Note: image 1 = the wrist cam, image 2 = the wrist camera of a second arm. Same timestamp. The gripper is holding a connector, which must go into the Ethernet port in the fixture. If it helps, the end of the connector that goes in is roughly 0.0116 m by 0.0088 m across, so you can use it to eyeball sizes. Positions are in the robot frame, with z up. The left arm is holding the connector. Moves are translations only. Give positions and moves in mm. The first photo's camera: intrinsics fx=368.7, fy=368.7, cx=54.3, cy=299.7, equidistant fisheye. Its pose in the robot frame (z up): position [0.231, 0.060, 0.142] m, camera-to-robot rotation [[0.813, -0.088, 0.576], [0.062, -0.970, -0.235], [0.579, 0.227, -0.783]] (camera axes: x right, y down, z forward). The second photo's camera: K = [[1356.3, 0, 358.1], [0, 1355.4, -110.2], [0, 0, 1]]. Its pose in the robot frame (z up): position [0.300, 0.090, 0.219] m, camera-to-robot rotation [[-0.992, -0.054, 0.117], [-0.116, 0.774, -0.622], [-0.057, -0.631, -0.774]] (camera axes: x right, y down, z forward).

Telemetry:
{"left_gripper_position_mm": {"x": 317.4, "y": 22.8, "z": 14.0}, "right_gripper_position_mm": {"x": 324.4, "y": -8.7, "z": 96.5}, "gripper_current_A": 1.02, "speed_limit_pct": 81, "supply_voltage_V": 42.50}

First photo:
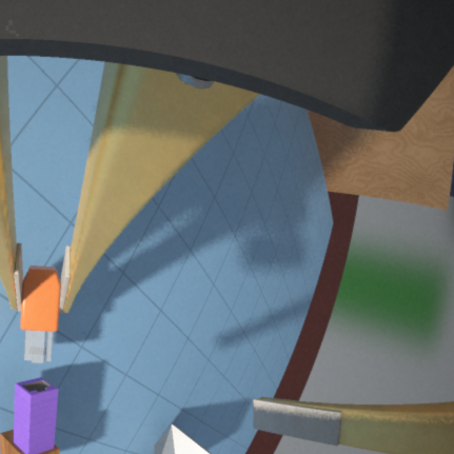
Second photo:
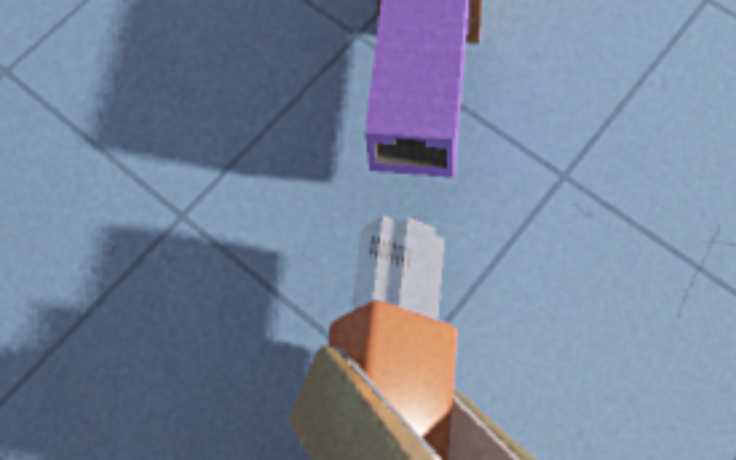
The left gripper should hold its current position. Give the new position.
{"x": 317.4, "y": 22.8, "z": 14.0}
